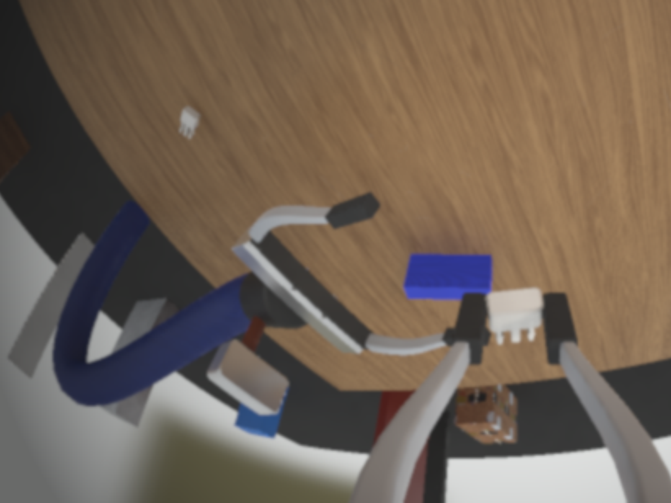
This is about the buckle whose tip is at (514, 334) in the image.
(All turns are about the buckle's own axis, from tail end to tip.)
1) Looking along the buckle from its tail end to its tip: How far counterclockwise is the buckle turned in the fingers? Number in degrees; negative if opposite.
7.3
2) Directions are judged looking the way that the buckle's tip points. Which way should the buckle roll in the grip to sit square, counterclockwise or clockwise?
Clockwise
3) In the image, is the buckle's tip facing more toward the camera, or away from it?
Away
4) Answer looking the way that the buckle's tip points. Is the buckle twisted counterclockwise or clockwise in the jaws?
Counterclockwise
